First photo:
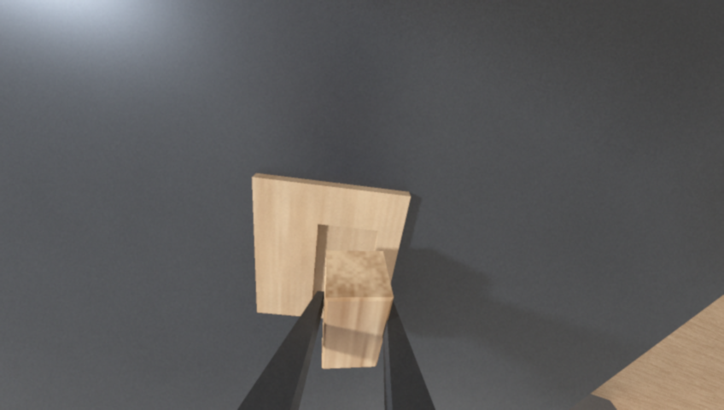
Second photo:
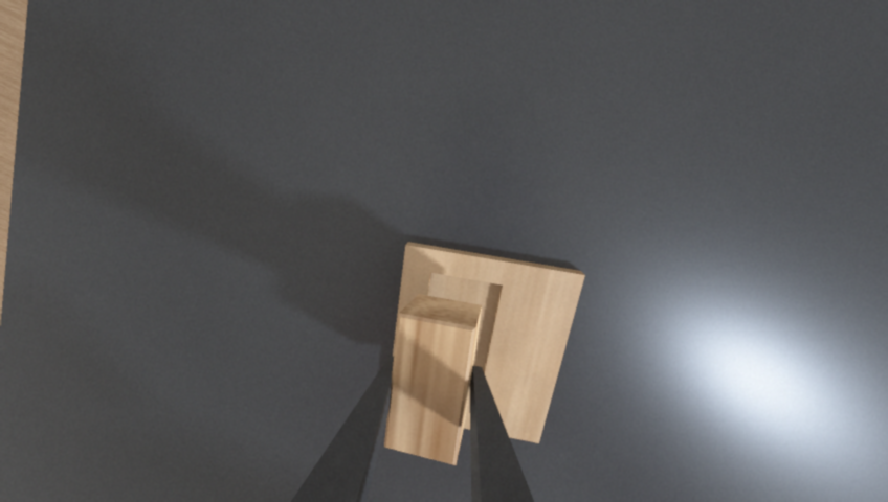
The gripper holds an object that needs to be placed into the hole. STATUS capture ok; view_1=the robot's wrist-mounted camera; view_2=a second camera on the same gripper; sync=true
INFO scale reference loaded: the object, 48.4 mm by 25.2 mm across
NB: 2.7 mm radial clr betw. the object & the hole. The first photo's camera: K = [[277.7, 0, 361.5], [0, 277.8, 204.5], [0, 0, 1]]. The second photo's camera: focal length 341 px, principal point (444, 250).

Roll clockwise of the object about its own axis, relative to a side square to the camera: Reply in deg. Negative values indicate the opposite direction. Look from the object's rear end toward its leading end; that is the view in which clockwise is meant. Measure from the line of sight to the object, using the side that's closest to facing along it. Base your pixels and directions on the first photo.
+8
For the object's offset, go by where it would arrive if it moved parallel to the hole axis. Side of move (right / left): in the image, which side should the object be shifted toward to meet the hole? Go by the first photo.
Left
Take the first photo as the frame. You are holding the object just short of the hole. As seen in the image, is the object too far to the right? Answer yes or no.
Yes
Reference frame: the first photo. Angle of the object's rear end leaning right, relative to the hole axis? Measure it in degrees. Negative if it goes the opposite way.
+5
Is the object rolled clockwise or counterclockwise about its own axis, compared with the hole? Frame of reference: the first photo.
counterclockwise
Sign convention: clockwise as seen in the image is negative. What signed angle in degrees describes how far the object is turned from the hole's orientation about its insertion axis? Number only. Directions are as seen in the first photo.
2
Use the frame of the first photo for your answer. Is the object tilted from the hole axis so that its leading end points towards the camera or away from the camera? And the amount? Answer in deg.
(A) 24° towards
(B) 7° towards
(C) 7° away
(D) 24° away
B
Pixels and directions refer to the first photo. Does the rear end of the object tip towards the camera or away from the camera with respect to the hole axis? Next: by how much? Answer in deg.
7° away
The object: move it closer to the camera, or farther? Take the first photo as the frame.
Farther
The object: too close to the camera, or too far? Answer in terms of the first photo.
Too close
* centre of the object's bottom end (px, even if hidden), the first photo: (350, 286)
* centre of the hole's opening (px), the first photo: (342, 270)
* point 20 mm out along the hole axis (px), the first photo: (340, 297)
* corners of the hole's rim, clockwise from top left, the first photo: (317, 224), (378, 230), (364, 309), (311, 304)
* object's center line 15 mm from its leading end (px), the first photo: (352, 313)
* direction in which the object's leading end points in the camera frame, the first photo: [-0.09, -0.55, 0.83]
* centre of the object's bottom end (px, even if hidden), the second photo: (442, 356)
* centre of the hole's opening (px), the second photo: (456, 335)
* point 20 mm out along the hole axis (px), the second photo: (452, 361)
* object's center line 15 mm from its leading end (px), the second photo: (434, 374)
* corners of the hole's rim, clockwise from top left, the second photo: (430, 272), (502, 285), (480, 393), (415, 380)
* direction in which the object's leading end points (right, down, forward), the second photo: [0.19, -0.12, 0.97]
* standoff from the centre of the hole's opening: 14.4 mm
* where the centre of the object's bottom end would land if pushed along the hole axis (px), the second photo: (446, 338)
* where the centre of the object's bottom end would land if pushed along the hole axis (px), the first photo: (351, 267)
